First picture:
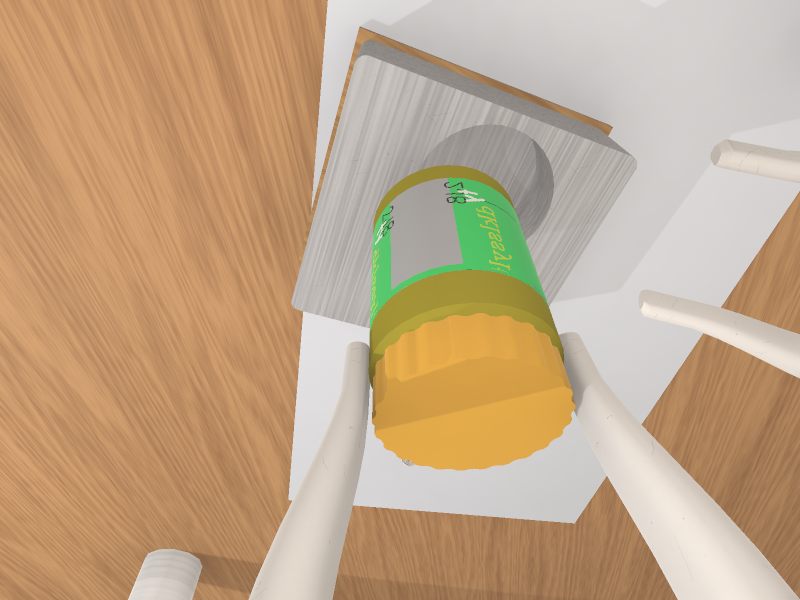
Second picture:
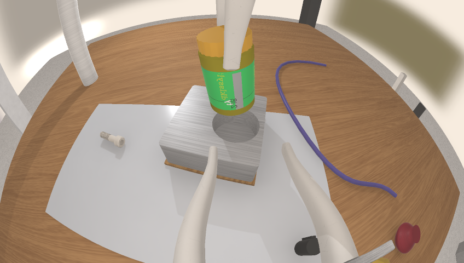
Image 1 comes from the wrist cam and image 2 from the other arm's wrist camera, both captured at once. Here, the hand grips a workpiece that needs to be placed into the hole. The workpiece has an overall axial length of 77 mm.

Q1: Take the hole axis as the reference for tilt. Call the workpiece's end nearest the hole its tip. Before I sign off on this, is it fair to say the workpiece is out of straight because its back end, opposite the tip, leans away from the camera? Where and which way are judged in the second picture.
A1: No
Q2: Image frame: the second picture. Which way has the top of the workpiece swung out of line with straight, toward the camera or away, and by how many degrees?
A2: Toward the camera, 2°
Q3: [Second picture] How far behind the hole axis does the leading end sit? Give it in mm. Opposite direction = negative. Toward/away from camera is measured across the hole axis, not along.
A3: 15
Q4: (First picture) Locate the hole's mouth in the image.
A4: [482, 196]
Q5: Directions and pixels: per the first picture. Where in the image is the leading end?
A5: [443, 226]
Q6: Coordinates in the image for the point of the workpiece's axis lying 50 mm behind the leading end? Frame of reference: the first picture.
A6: [459, 333]
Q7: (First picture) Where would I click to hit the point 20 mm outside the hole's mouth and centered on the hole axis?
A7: [491, 220]
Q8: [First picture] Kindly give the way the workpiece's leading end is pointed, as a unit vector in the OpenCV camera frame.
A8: [-0.03, -0.69, 0.73]
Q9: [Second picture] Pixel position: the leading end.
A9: [232, 100]
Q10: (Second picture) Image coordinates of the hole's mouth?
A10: [236, 123]
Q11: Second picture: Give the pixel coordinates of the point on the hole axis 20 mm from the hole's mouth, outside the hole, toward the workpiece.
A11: [237, 110]
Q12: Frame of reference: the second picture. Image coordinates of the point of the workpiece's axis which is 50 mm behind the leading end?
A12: [227, 60]
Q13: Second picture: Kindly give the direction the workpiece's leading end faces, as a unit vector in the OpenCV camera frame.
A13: [0.09, 0.61, 0.78]
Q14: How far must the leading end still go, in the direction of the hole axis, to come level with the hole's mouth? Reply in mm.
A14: 19 mm
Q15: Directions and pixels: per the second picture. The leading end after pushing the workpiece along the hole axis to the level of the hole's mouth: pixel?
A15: [231, 113]
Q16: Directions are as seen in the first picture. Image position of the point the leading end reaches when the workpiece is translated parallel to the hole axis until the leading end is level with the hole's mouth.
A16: [439, 204]
